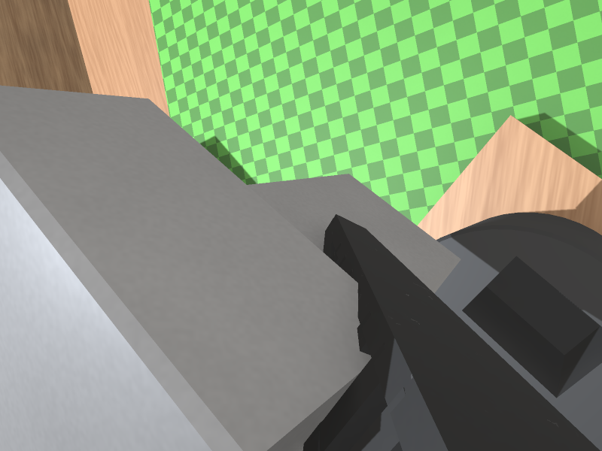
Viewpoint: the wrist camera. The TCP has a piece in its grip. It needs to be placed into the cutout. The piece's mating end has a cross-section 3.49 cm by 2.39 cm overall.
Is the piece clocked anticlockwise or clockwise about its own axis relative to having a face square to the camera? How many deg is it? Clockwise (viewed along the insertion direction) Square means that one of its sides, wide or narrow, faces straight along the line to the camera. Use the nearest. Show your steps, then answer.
Across its tip, its midline runs from (333, 212) to (429, 291)
Square to the camera, that would run from (353, 192) to (405, 309)
So it's rolled about 30° anticlockwise
Final answer: Anticlockwise, 30°
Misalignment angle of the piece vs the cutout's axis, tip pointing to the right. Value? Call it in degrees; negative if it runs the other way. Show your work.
Tip at (379, 250)
50 mm back along its center line: (248, 305)
If it were straight, that would be at (259, 291)
The difference has a component of 12.1 px to the left
At about 4.76 px/mm, that's 12.1 / 4.76 = 2.5 mm
Its back end leans asin(2.5 / 50) = 3° that way, so its tip points to the right
Final answer: 3
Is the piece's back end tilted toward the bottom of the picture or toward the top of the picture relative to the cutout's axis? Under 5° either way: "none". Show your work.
Tip at (379, 250)
50 mm back along its center line: (248, 305)
If it were straight, that would be at (259, 291)
The difference has a component of 15.7 px toward the bottom of the picture
At about 5.79 px/mm, that's 15.7 / 5.79 = 2.7 mm
Its back end leans asin(2.7 / 50) = 3° that way, so its tip points toward the top of the picture
Final answer: none
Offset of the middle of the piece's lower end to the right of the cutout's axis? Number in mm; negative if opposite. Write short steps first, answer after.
Tip at (379, 250), cutout at (536, 326)
Gap along the axis ≈ 38.6 mm
Pushed straight in, it lands at (425, 233)
Its miss has a component of 114.4 px to the left
Scale that way ≈ 3.4 px/mm
Offset = 114.4 / 3.4 = 33.6 mm
Final answer: -33.6
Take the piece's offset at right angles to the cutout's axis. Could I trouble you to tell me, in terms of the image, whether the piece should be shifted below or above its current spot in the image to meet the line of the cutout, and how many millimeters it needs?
Below, 25.1 mm
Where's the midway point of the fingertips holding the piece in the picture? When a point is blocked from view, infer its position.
(308, 287)
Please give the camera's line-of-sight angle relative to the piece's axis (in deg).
29°
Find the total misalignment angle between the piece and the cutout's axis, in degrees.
4°
